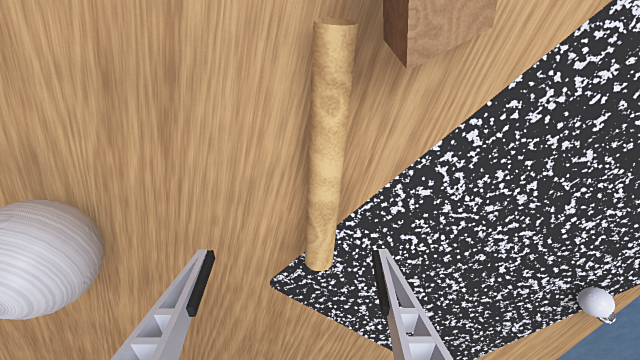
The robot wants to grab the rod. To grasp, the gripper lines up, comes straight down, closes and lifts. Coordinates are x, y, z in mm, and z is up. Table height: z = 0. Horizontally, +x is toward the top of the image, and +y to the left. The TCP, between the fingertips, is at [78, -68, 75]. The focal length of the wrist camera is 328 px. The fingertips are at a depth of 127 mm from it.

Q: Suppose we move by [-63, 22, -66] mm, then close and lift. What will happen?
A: A finger hits the rod on the way in.

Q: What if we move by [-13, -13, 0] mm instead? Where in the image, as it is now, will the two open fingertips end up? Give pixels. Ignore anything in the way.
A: [252, 277] and [400, 276]

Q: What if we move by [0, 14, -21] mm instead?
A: [196, 218] and [334, 217]

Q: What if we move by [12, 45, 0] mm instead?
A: [86, 231] and [252, 231]

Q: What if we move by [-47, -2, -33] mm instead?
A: [249, 269] and [359, 268]

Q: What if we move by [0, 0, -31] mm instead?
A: [232, 203] and [362, 203]

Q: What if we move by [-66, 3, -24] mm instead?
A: [241, 303] and [349, 302]

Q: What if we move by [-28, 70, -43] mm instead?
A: [116, 231] and [228, 231]
